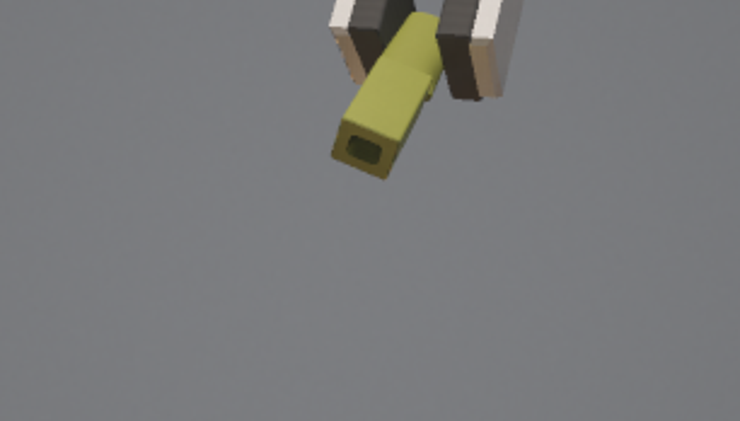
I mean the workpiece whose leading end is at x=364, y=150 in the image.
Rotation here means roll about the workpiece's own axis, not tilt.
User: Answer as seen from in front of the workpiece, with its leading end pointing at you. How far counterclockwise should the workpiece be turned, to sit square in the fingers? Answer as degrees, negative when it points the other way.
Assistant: 20

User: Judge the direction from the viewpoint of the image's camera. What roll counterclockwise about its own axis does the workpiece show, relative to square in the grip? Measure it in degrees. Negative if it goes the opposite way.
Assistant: -20

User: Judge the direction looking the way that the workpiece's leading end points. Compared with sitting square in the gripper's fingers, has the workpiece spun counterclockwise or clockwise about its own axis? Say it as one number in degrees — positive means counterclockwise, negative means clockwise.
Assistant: 20

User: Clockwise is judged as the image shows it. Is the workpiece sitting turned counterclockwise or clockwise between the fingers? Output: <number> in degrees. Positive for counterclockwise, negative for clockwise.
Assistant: -20
